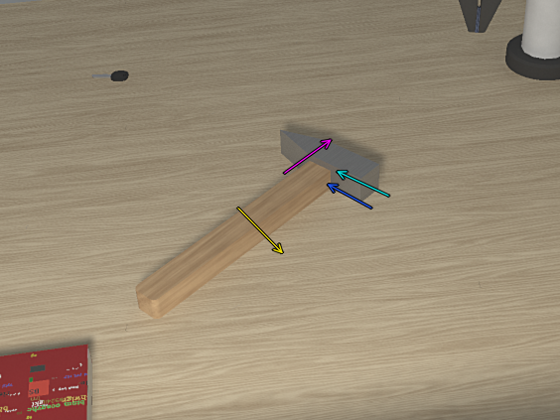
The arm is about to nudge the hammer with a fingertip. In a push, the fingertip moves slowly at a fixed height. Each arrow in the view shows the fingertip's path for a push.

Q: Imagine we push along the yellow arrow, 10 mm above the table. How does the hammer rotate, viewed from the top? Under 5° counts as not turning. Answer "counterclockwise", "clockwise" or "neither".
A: counterclockwise
